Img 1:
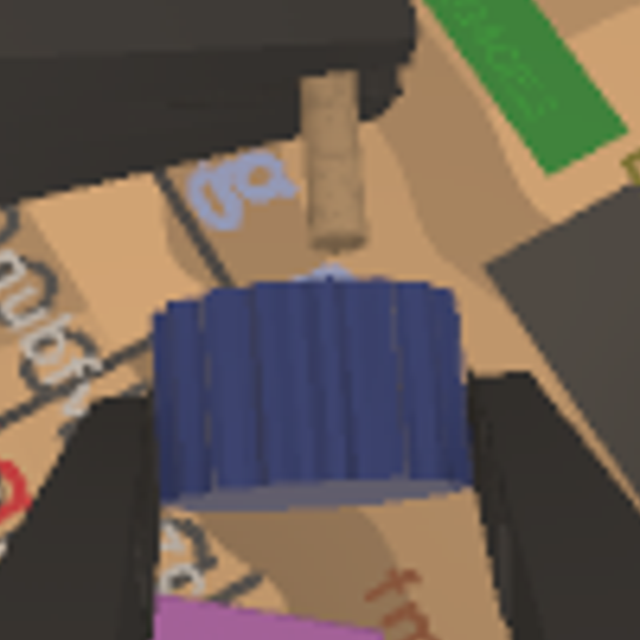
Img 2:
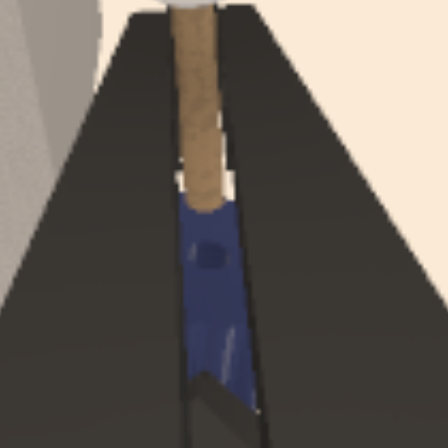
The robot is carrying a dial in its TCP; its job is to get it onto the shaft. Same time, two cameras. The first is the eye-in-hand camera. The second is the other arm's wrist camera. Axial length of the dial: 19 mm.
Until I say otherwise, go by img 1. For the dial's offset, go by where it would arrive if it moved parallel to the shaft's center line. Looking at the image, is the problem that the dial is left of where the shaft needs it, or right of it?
It's left of it.

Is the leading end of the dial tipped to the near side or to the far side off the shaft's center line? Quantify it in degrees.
9° to the near side

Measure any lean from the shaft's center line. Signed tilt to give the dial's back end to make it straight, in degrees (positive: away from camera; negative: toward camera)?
-9°

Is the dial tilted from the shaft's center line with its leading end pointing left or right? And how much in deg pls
0°
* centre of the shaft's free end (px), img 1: (339, 243)
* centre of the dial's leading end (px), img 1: (303, 309)
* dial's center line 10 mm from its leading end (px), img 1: (310, 405)
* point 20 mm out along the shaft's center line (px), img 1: (353, 425)
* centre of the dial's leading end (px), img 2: (209, 255)
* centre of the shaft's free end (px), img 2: (205, 198)
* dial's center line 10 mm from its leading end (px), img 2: (202, 305)
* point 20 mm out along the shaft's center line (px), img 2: (211, 300)
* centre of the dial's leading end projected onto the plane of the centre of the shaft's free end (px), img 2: (207, 216)
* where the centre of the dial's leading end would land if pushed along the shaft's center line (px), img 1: (299, 243)
